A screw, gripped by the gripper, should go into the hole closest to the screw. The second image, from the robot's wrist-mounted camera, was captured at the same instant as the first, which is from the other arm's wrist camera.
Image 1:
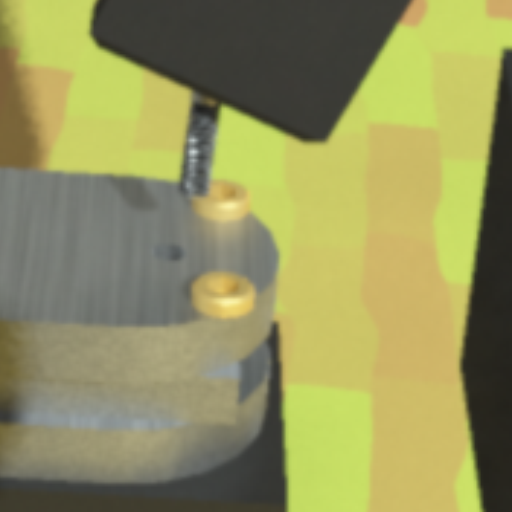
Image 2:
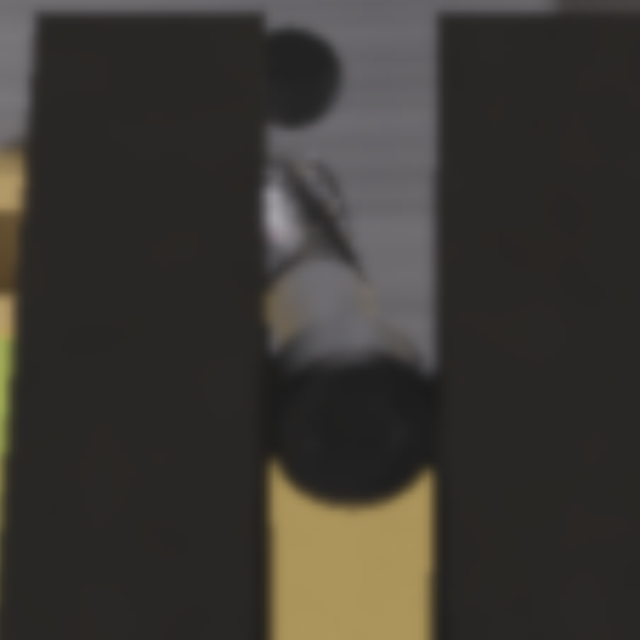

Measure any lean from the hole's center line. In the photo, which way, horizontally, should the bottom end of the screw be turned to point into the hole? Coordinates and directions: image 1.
Right

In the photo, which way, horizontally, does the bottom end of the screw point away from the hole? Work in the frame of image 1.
Left

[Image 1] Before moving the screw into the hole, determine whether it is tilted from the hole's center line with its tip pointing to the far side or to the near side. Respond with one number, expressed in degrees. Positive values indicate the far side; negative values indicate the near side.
-6

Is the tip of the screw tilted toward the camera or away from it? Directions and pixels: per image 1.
toward
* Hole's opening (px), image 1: x=169, y=252
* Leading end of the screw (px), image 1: x=193, y=192
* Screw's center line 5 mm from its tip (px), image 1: x=200, y=142
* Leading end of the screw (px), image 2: x=288, y=195
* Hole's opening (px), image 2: x=290, y=78
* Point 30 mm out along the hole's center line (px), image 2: x=277, y=387
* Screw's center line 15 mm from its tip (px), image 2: x=342, y=385
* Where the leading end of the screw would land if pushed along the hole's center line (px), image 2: x=290, y=136
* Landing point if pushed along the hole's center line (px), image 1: x=188, y=253

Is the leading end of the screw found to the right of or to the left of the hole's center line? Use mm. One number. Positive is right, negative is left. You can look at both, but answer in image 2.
0.1
